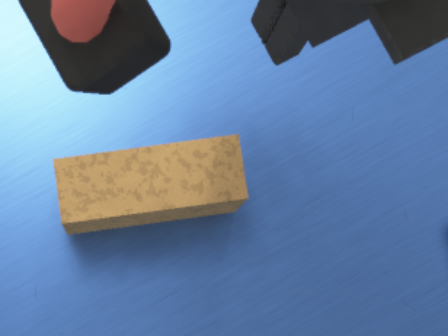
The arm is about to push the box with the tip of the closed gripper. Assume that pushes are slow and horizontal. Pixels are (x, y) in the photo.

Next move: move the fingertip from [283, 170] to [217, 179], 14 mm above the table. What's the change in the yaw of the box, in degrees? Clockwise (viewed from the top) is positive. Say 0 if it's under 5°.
0

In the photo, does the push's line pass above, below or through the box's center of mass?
Through it

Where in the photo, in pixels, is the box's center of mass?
[148, 186]

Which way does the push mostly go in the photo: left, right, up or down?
left
